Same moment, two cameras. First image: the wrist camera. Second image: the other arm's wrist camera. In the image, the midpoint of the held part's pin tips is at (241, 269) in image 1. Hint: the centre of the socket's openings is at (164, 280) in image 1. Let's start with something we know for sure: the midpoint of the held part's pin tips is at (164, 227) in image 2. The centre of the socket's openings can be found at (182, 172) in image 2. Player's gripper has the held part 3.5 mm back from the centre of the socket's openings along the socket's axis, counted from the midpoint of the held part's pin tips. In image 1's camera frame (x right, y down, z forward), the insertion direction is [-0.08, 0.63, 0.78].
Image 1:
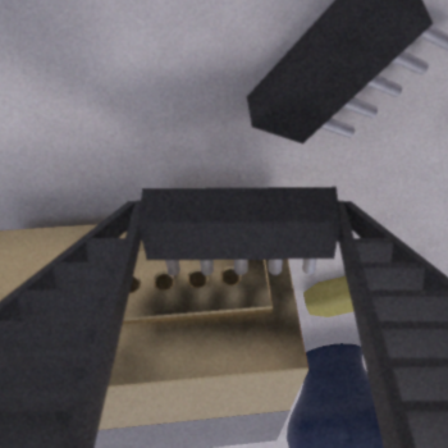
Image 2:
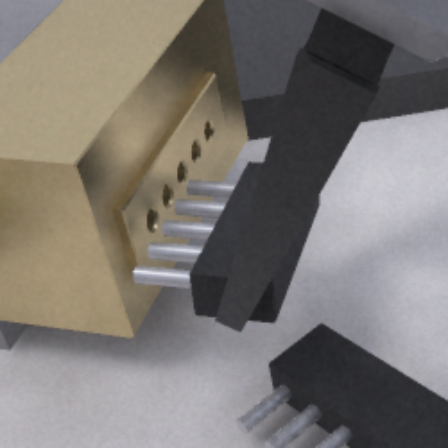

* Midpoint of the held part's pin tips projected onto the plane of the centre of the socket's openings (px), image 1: (240, 275)
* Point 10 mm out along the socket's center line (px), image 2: (227, 176)
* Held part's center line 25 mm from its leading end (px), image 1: (239, 208)
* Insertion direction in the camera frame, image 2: [-0.96, -0.13, 0.23]

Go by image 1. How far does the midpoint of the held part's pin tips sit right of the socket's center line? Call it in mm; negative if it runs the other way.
18.1

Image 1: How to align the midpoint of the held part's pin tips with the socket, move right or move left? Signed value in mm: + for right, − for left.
-18.1
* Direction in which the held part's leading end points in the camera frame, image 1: [0.01, 0.66, 0.75]

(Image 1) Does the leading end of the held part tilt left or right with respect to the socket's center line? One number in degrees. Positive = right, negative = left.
5

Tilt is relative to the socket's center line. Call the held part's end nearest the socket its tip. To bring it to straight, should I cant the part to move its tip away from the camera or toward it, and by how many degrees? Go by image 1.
Tip away from the camera, 2°

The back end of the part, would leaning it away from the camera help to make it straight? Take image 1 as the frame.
No
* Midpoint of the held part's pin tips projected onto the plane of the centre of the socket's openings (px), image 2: (148, 226)

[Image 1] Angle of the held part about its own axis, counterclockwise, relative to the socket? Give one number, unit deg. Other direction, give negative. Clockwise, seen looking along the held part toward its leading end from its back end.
-7

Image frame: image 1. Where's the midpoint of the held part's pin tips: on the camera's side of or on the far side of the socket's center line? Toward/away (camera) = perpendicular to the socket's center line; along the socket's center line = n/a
Far side
